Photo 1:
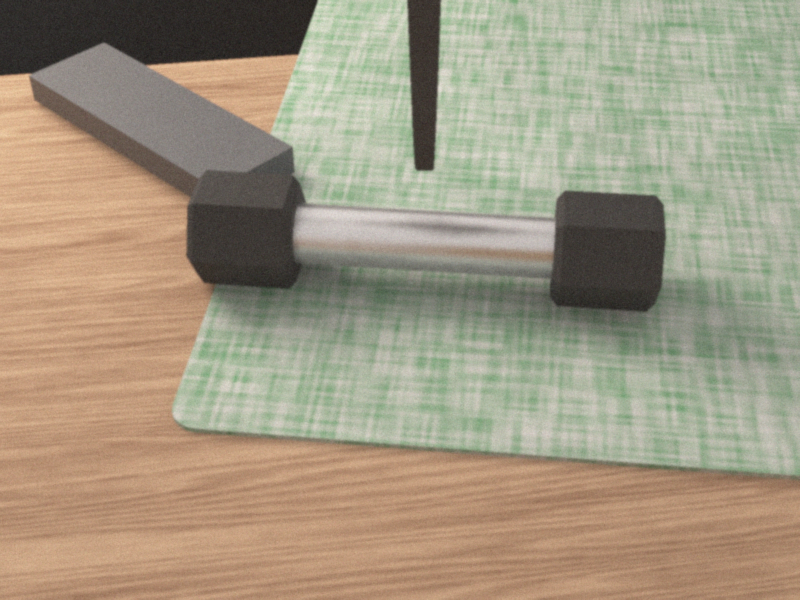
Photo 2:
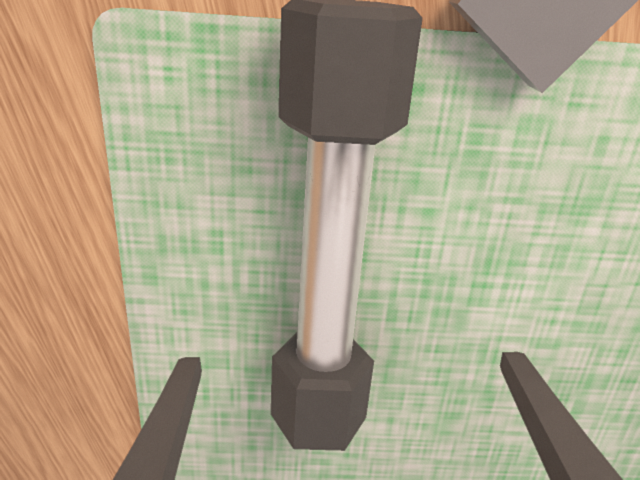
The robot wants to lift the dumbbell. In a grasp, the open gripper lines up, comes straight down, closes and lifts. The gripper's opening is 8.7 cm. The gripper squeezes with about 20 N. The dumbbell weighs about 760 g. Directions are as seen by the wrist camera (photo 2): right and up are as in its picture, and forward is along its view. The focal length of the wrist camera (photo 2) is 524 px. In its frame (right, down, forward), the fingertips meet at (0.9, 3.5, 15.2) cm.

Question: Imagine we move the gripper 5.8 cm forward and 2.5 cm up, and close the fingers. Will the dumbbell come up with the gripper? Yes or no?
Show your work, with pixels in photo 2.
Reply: Open fingertips: (234, 266) and (450, 262)
Their height above the table: 1.9 cm
Way in: clear.
The fingers overlap it by 1.3 cm from their tips.
Width at the pads: 2.3 cm
Once gripped, the pads press on it head-on.
Weight: about 760 g
Center of mass: (332, 253), 0.5 cm horizontally from the middle of where it's gripped
The pads can hold that.
Answer: Yes
